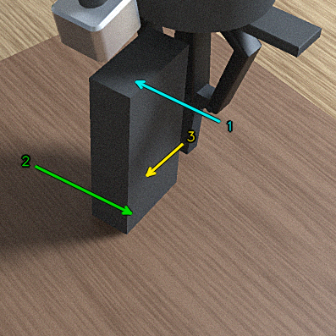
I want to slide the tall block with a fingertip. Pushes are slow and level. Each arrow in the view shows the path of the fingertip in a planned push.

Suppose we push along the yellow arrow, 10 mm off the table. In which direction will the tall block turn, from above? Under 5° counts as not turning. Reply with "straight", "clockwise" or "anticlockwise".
straight
